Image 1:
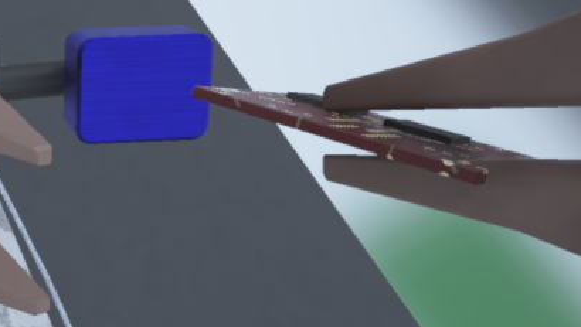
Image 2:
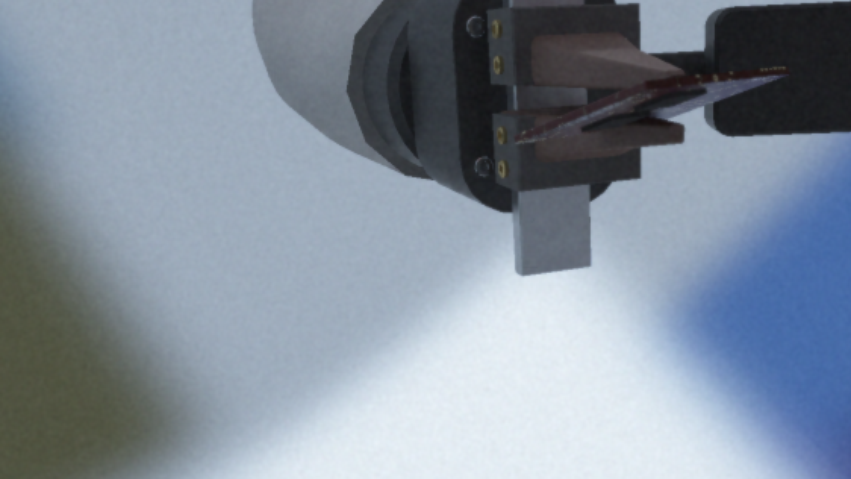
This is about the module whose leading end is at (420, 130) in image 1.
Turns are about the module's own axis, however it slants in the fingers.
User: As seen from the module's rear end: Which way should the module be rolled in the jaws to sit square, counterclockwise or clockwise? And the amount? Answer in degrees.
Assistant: 18 degrees counterclockwise
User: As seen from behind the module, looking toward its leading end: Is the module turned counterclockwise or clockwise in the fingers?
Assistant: Clockwise
